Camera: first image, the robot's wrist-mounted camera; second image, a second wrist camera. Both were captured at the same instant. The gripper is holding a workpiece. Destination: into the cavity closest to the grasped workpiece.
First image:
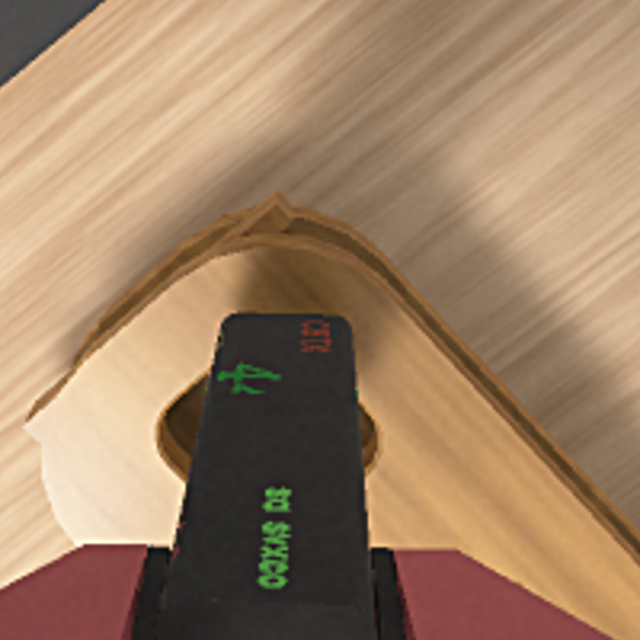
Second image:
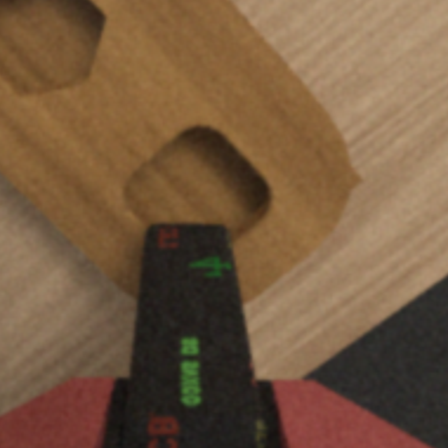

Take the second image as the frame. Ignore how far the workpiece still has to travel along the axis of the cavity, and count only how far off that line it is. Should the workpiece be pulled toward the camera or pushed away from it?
pulled
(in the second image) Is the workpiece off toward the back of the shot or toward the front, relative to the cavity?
Toward the back
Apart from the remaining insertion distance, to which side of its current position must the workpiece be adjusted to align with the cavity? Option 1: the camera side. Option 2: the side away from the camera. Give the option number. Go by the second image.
1
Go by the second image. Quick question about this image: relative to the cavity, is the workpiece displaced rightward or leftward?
It's displaced leftward.
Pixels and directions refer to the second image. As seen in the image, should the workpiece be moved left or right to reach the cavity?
Right
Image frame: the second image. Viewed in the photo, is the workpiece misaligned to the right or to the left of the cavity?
Left
